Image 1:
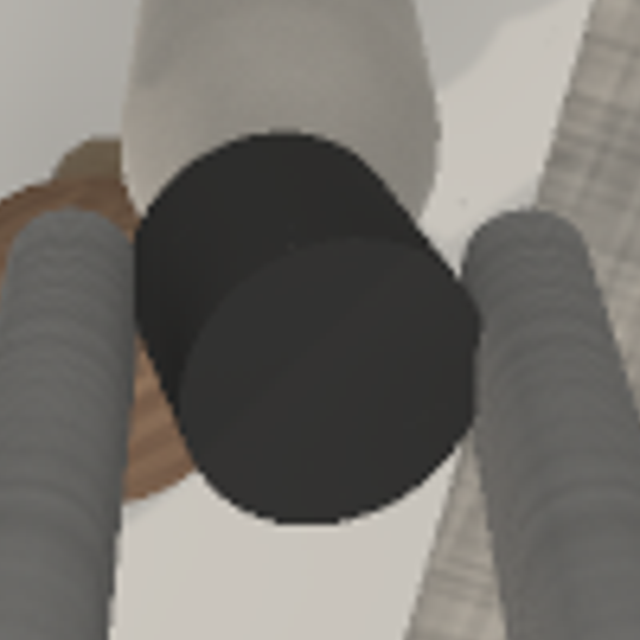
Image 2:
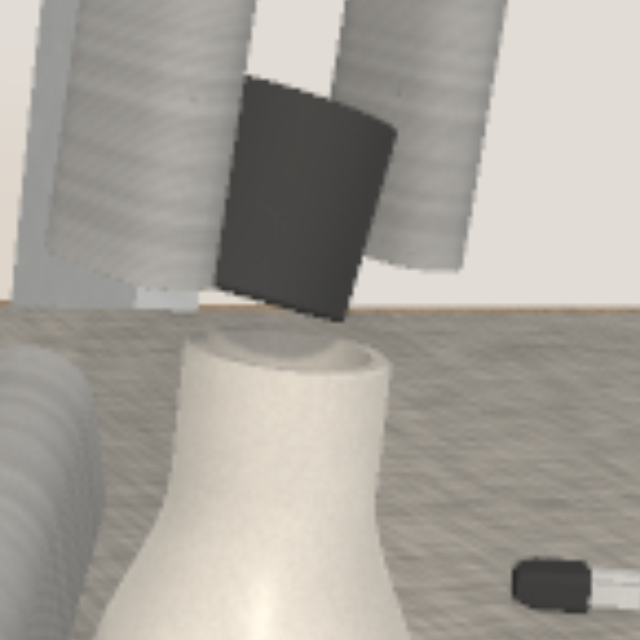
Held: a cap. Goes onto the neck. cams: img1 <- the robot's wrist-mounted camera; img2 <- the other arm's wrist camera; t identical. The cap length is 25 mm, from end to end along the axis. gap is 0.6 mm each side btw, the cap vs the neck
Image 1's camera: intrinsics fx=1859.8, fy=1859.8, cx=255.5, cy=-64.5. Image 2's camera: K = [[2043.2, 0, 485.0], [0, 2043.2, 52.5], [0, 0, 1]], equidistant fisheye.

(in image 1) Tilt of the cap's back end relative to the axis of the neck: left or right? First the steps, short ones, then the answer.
Leading end at [265, 263]
20 mm back along its center line: [322, 360]
If it were straight, that would be at [266, 367]
The difference has a component of 56.0 px right
At about 10.69 px/mm, that's 56.0 / 10.69 = 5.2 mm
Its back end leans asin(5.2 / 20) = 15° that way, so its leading end points left
Answer: right
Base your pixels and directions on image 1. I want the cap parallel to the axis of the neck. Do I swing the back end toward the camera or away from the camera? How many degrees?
away, 1°
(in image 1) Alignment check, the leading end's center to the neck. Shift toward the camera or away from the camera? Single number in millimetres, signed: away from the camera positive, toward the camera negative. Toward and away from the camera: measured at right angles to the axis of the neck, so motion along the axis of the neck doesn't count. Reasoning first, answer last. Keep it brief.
Image 1: leading end at [265, 263], neck at [285, 313]
Image 2: leading end at [227, 290], neck at [288, 349]
Let g be the gap along the axis, d the offset away from image 1's camera, and s the offset to the right in image 1
s ≈ -1.9 mm
In image 1 it looks -5.2 mm out along the axis: 0.5 g + 0.86 d + 0.01 s = -5.2
In image 2 it looks 6.3 mm out along the axis: 0.98 g - 0.14 d + 0.16 s = 6.3
Solving: g = 5.4 mm, d = -9.2 mm
Answer: 9.2
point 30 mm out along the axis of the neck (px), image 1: [289, 479]
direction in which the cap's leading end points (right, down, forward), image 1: [-0.26, -0.30, 0.92]
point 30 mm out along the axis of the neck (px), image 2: [316, 103]
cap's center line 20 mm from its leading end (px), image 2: [272, 134]
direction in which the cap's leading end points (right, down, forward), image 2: [-0.26, 0.95, -0.17]
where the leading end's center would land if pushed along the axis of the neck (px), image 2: [223, 334]
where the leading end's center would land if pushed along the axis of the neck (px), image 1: [265, 237]
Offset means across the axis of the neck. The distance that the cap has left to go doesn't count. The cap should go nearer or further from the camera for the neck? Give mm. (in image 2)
Nearer, 4.6 mm.
